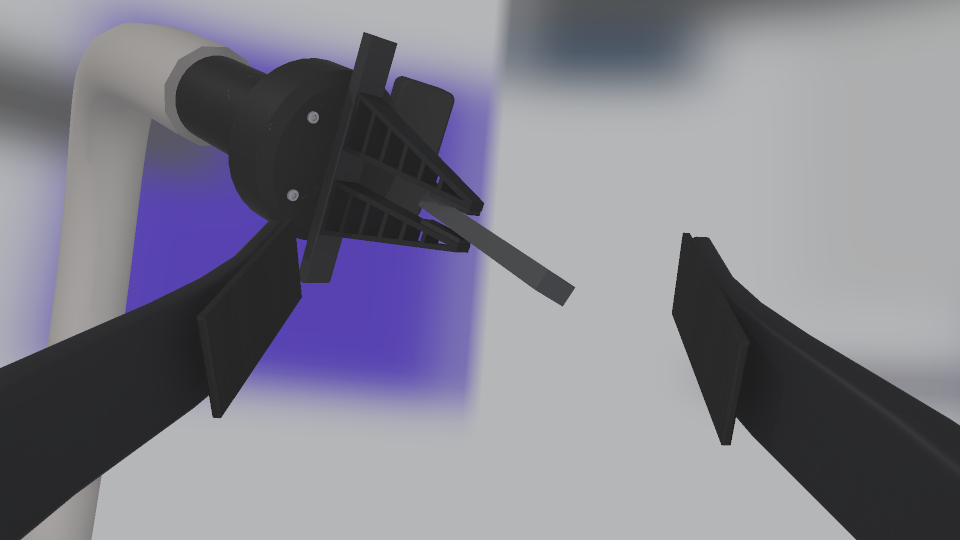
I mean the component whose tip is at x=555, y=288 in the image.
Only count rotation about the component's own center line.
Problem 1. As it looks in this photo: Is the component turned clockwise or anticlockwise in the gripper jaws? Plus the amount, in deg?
18° clockwise
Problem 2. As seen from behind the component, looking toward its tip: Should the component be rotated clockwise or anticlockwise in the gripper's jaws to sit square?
clockwise
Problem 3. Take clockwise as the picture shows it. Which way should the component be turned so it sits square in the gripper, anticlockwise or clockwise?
anticlockwise
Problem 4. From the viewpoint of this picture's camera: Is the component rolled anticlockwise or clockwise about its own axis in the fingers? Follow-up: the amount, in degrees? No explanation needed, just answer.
18° clockwise
